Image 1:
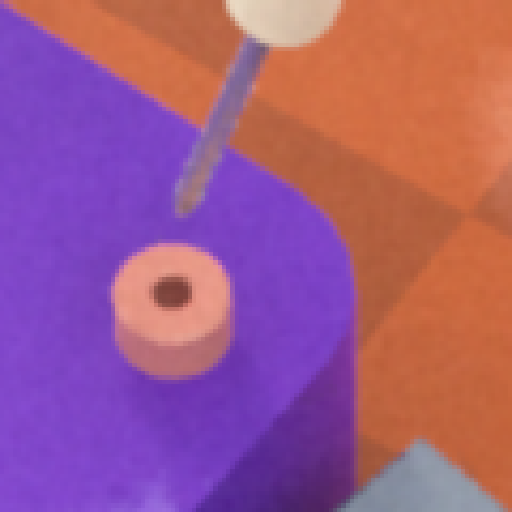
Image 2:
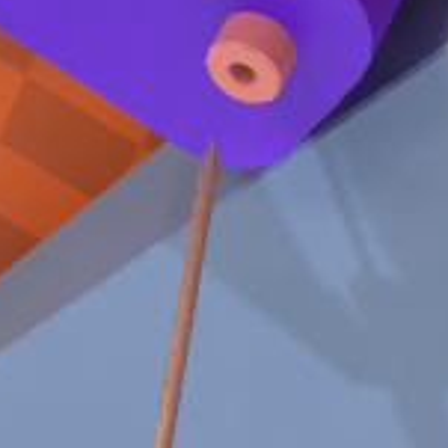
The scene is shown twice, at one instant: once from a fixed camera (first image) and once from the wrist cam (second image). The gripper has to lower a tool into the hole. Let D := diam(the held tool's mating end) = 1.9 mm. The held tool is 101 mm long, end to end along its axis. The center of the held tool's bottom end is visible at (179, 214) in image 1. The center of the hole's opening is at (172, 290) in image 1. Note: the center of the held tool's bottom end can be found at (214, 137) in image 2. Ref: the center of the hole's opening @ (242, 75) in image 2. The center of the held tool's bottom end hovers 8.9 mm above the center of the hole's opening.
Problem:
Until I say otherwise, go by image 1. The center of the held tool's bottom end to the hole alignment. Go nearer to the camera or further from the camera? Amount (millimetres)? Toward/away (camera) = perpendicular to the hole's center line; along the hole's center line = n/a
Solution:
0.1 mm nearer
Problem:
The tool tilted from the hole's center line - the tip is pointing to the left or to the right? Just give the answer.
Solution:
left
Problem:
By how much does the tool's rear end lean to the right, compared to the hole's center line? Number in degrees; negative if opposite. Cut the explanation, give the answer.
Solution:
10
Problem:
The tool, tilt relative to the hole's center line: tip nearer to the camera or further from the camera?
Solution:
further
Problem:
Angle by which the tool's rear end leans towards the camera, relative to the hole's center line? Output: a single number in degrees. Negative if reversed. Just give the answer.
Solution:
15
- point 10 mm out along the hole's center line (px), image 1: (168, 207)
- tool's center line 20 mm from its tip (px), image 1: (228, 108)
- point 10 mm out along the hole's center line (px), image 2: (204, 145)
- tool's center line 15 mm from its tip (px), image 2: (191, 272)
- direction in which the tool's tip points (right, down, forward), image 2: [0.15, -0.95, 0.26]
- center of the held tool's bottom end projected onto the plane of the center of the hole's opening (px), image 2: (248, 75)
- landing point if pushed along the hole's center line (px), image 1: (182, 288)
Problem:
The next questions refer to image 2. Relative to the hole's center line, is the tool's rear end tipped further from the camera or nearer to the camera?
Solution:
further
